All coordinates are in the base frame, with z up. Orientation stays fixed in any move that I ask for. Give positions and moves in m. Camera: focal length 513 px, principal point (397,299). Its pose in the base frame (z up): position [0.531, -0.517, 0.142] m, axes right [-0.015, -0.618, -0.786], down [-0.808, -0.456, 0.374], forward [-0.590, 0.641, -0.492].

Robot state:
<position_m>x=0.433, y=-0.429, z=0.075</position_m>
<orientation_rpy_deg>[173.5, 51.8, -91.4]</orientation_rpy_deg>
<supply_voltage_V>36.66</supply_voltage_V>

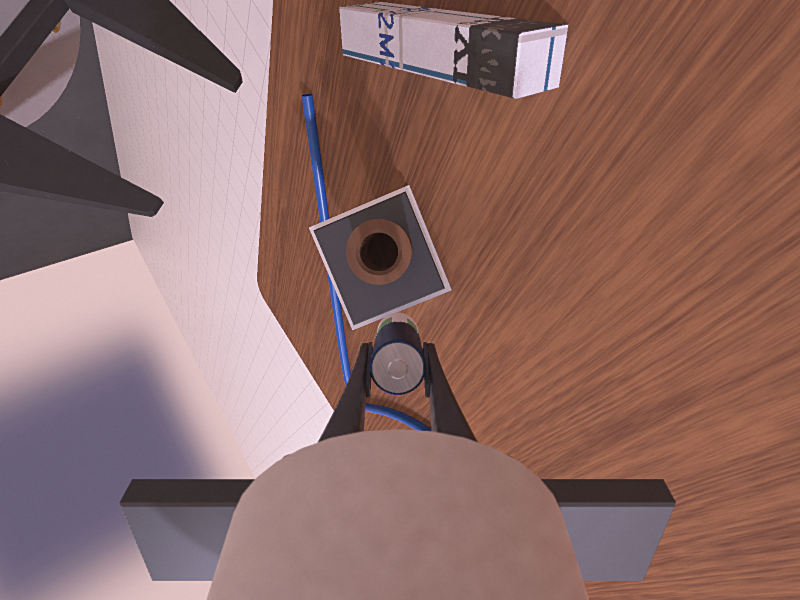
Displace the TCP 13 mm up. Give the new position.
x=0.433, y=-0.429, z=0.088
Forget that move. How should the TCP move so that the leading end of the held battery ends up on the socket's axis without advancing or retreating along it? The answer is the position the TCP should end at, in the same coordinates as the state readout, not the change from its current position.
x=0.457, y=-0.413, z=0.073
